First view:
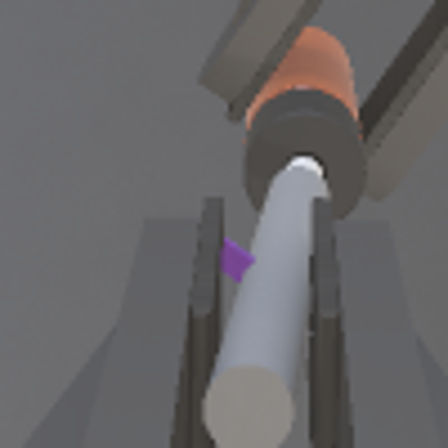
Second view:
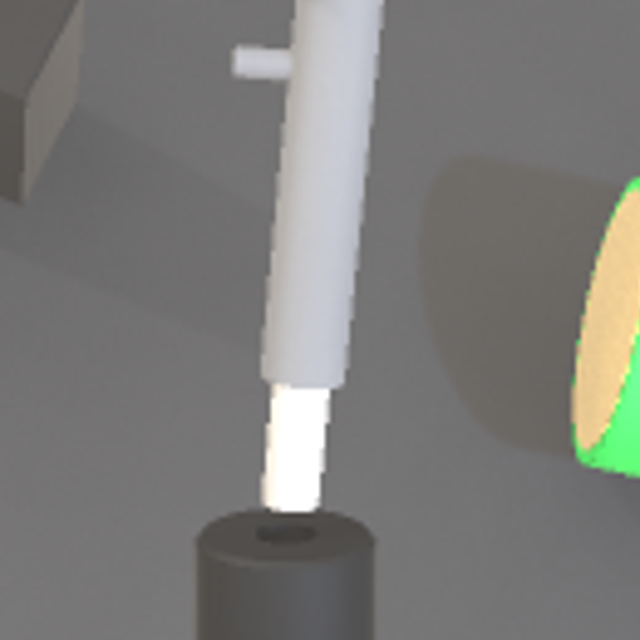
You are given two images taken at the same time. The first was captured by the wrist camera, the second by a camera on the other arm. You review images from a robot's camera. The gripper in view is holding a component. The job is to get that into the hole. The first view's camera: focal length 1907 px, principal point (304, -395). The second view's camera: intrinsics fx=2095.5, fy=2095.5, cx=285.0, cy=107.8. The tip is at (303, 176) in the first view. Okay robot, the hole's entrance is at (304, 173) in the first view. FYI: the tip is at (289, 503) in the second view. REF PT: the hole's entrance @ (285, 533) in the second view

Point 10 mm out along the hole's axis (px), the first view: (306, 202)
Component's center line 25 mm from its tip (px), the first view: (289, 235)
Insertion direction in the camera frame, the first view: [-0.01, 0.01, 1.00]
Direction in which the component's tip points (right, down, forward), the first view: [0.05, 0.08, 1.00]
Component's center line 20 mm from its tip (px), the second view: (316, 232)
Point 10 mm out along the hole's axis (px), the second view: (285, 398)
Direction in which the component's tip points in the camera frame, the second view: [-0.09, 0.98, 0.15]
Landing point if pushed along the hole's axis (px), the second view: (289, 534)
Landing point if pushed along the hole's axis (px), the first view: (303, 170)

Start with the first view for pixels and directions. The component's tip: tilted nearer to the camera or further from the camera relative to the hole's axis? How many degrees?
Further, 4.5°

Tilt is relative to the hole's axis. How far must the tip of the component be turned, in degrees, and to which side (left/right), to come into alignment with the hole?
3.4 degrees, left

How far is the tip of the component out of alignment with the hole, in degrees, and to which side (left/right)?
3.4 degrees, right

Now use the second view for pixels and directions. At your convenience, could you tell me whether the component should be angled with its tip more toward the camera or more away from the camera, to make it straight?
Toward
